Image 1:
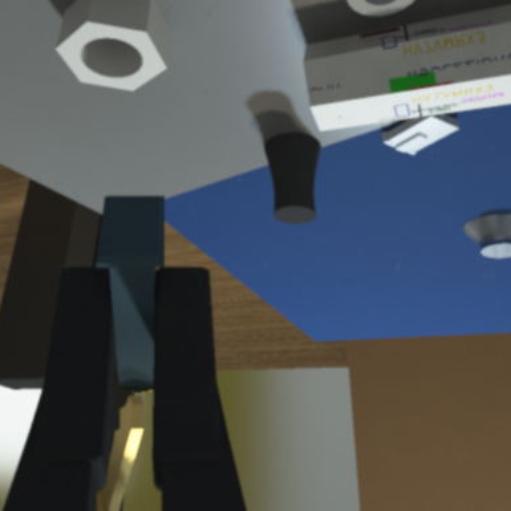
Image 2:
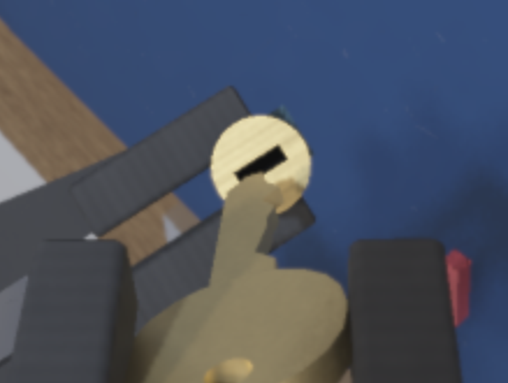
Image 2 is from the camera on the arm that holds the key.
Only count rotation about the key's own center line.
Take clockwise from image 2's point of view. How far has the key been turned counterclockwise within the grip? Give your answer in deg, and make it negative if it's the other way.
16
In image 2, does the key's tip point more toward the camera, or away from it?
away
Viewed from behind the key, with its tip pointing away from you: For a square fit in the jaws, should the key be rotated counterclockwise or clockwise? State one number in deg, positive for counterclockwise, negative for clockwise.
-16
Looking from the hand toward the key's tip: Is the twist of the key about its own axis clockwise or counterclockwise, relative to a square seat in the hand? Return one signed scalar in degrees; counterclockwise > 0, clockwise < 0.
16
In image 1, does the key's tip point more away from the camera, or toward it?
toward
